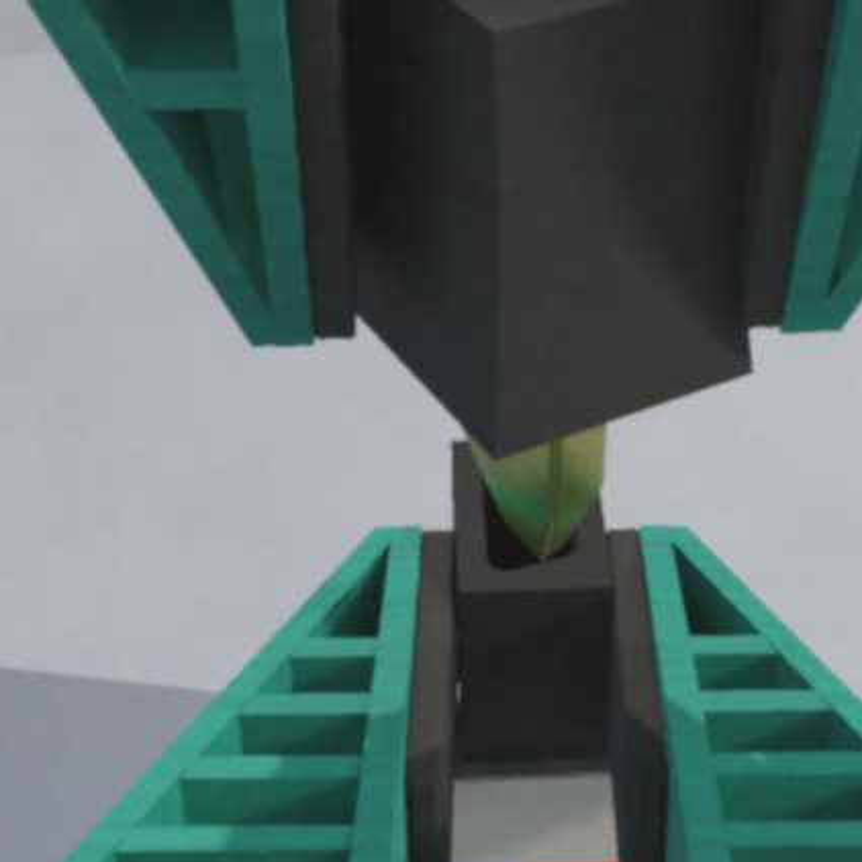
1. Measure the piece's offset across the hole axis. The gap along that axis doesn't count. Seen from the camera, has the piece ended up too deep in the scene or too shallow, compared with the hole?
Too shallow

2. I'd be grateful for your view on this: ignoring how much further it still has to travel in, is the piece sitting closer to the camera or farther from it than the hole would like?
closer

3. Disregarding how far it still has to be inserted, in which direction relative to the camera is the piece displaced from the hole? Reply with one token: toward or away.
toward

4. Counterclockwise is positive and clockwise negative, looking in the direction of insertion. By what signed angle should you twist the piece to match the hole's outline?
-27°
